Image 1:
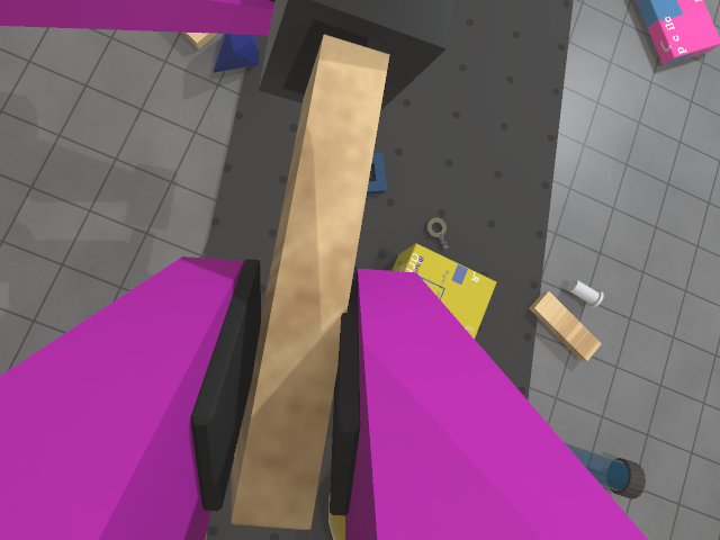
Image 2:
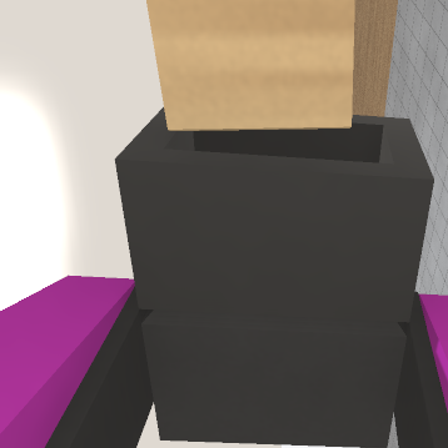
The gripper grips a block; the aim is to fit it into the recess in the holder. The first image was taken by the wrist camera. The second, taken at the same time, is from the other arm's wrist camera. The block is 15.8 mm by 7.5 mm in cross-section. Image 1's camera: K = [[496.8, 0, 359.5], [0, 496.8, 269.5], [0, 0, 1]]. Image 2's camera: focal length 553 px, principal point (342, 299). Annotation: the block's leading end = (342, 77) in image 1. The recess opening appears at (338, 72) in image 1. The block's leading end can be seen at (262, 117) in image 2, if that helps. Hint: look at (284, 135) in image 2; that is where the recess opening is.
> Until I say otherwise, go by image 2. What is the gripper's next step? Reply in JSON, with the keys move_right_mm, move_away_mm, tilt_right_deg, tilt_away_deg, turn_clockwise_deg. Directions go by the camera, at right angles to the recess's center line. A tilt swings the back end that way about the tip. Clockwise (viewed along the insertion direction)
{"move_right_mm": 2.1, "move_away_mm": -0.3, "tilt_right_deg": 3, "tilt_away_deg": 1, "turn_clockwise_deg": 5}

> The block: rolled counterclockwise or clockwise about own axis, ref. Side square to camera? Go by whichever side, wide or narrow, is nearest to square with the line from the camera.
clockwise

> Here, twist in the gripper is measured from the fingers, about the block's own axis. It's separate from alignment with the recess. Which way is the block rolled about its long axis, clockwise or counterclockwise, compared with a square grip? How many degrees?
clockwise, 10°

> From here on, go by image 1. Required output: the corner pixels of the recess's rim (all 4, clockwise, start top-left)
(313, 19), (409, 52), (356, 110), (282, 88)

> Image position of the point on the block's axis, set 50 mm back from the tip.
(266, 496)

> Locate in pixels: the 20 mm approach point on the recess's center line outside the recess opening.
(312, 224)

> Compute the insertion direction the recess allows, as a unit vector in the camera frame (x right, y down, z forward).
[0.16, -0.98, 0.09]

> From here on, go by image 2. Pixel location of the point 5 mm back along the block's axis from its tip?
(258, 59)

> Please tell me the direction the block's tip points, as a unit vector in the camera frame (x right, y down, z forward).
[-0.02, 0.82, 0.57]

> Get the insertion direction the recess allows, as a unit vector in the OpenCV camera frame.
[-0.07, 0.83, 0.56]

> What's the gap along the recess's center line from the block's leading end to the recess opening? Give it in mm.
1.5 mm

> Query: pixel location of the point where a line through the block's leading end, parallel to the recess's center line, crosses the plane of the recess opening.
(262, 133)

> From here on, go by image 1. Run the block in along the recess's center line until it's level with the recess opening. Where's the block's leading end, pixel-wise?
(344, 66)
